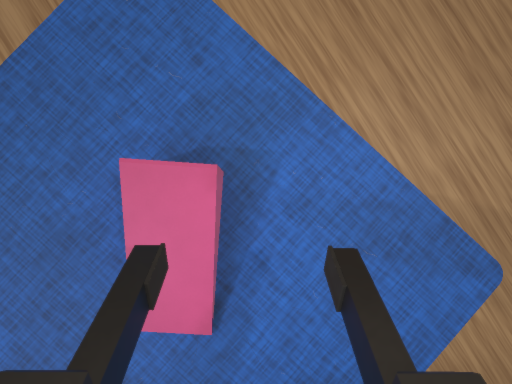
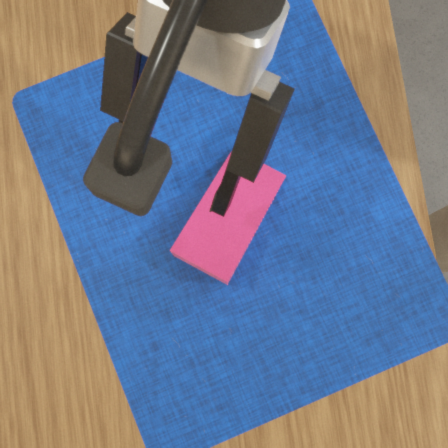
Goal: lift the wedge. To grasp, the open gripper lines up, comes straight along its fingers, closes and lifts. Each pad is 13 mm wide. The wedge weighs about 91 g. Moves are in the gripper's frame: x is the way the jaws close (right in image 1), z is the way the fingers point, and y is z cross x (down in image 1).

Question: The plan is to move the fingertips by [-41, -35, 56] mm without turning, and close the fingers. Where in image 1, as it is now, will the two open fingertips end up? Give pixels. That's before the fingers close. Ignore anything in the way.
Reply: [106, 127] and [232, 130]

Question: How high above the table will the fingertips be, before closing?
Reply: 34 mm

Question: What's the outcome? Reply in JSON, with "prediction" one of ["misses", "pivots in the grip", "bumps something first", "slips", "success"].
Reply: {"prediction": "misses"}

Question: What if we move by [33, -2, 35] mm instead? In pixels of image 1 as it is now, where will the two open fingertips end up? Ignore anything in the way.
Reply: [249, 206] and [375, 208]

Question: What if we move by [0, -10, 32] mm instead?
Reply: [181, 194] and [313, 197]

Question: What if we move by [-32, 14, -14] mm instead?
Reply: [76, 308] and [245, 309]

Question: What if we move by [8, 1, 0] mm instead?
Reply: [186, 257] and [344, 259]

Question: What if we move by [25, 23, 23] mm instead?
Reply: [233, 260] and [357, 262]

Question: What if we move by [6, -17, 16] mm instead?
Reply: [186, 198] and [337, 201]
